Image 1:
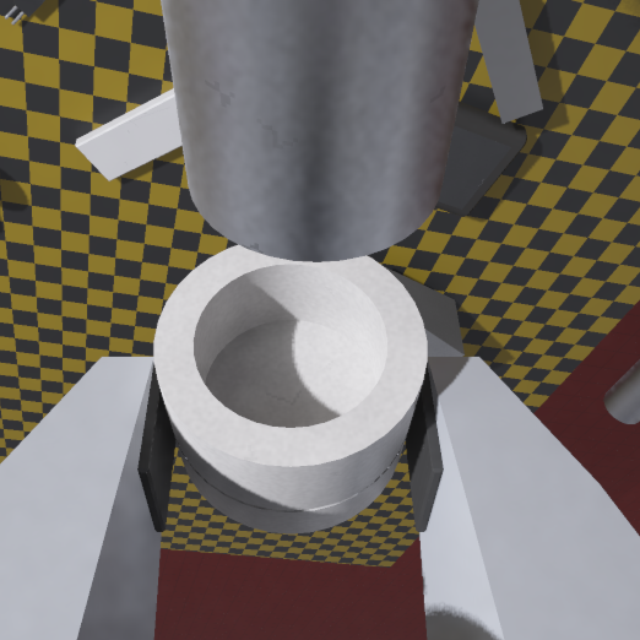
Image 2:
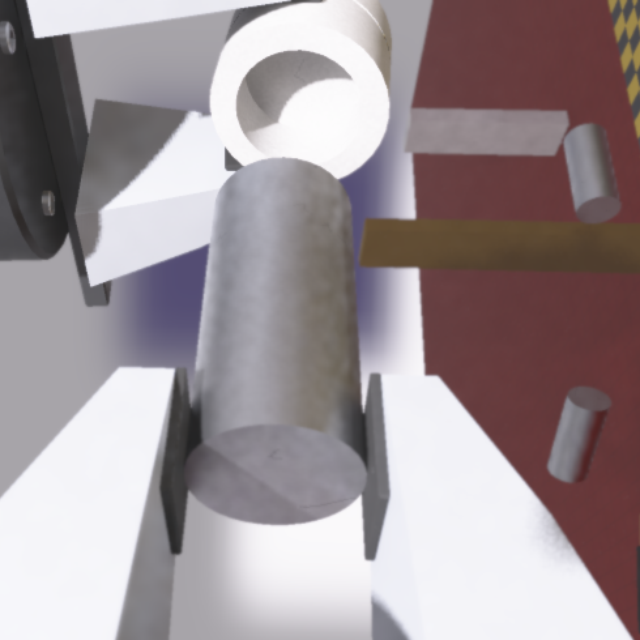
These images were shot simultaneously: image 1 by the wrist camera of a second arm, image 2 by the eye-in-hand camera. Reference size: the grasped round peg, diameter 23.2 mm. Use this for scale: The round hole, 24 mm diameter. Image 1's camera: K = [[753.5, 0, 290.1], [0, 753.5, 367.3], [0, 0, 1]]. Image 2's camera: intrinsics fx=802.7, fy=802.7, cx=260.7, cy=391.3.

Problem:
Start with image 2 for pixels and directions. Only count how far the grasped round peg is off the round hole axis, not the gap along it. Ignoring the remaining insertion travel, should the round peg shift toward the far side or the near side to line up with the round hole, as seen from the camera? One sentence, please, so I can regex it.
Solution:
It should shift toward the near side.

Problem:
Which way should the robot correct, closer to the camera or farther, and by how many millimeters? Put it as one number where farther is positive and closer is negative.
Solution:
-2 mm

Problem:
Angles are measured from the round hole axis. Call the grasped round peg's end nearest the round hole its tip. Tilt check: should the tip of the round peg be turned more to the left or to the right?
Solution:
right

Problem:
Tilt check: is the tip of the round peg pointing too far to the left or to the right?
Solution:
left

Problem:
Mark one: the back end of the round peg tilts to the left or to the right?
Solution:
right
